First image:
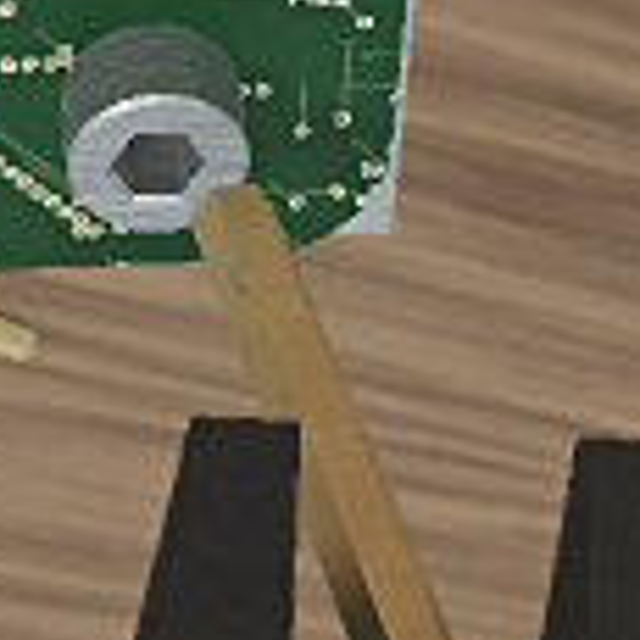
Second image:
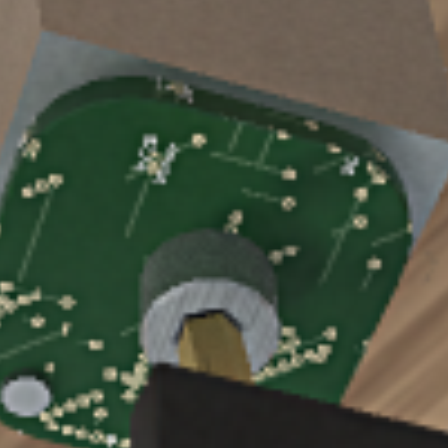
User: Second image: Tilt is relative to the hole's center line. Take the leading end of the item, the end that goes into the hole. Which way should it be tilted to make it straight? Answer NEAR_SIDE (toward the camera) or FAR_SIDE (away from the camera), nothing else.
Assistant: NEAR_SIDE
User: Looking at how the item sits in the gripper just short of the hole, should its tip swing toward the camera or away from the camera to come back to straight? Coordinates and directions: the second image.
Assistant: Its tip should swing 9° toward the camera.
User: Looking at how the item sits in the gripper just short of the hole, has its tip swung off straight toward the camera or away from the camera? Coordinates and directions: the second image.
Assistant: Its tip has swung 9° away from the camera.
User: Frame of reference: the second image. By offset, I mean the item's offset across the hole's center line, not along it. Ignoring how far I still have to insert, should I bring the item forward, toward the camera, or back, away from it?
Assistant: I should bring it back.
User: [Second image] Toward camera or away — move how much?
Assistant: 4.2 mm away from the camera.
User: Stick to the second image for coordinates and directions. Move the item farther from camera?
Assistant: Yes
